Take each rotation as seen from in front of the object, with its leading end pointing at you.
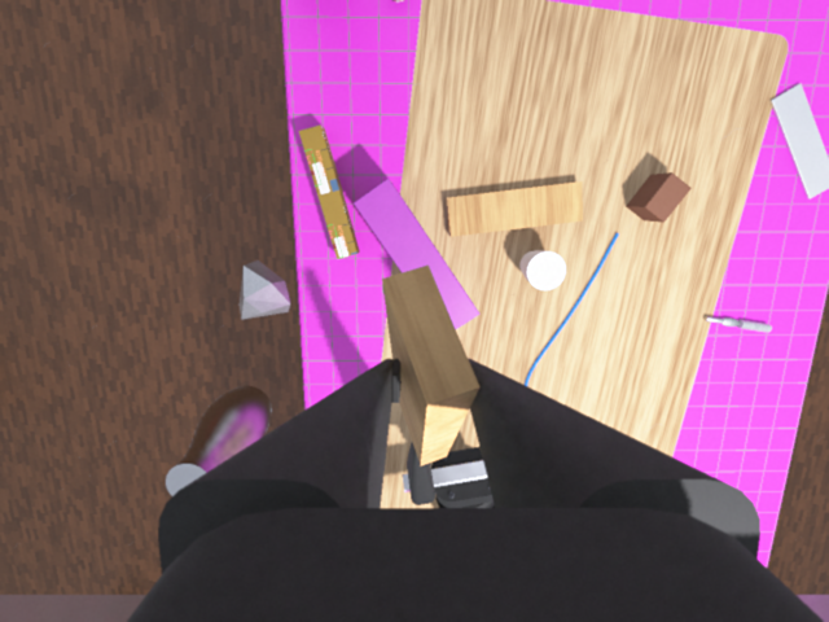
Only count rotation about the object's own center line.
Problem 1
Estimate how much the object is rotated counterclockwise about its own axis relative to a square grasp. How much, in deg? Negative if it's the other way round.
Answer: -19.2
